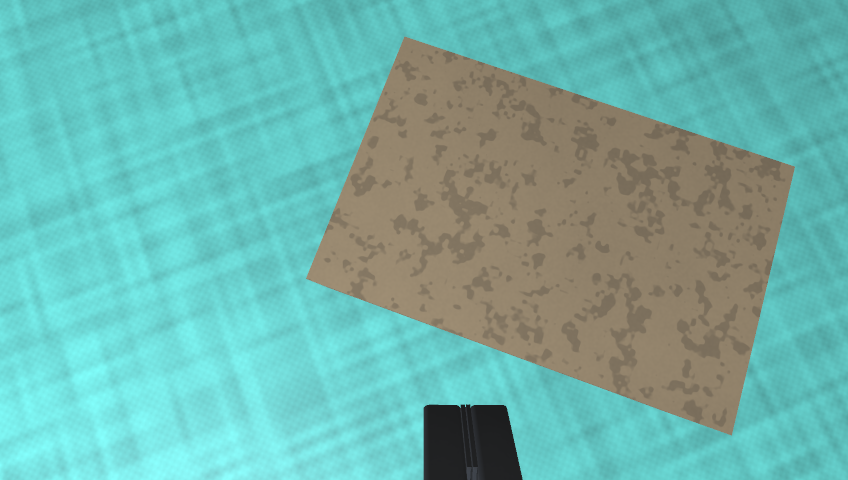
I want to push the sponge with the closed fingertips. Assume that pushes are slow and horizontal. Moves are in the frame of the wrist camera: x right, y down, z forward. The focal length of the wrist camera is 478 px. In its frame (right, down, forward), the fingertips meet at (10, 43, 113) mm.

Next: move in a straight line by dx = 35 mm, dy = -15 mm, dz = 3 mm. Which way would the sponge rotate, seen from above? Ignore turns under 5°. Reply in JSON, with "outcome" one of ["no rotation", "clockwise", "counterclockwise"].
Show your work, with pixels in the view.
The push goes from (464, 422) to (609, 355).
In the view, it goes mostly right.
The center of mass is at (541, 232). Projected to the push's height, it's at (537, 236).
The push's line passes below the center of mass.
Pushing right, below the center of mass, turns it counterclockwise.
Answer: {"outcome": "counterclockwise"}

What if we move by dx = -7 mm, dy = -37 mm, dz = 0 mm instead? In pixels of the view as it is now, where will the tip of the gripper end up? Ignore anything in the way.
(436, 267)

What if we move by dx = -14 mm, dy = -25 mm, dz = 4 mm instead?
(406, 312)
